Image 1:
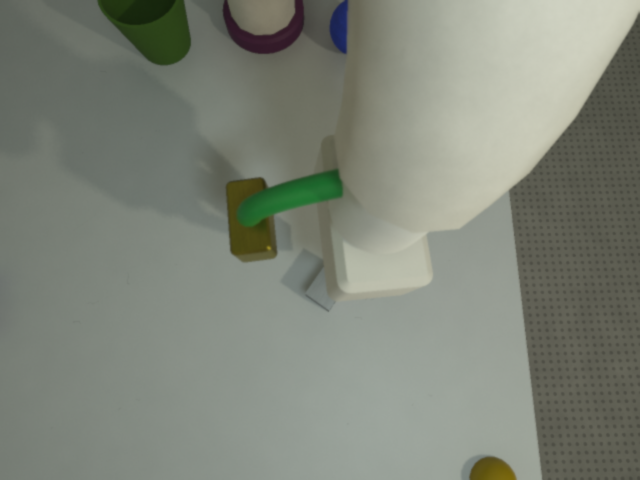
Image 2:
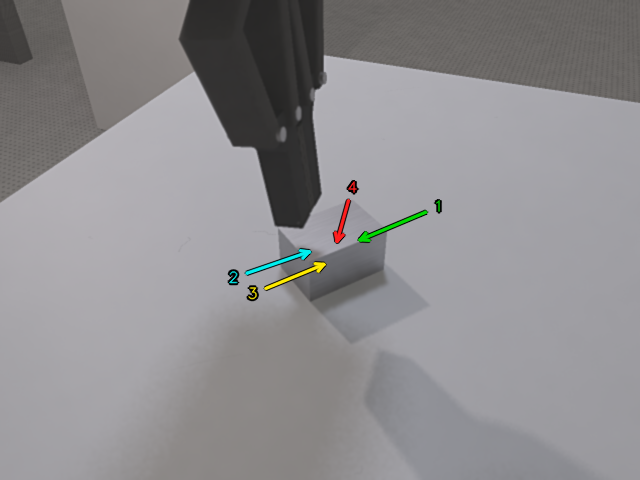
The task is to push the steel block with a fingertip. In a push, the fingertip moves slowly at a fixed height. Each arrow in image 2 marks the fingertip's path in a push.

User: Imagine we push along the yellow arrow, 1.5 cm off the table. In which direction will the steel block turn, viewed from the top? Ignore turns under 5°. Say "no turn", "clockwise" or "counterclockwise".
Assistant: counterclockwise
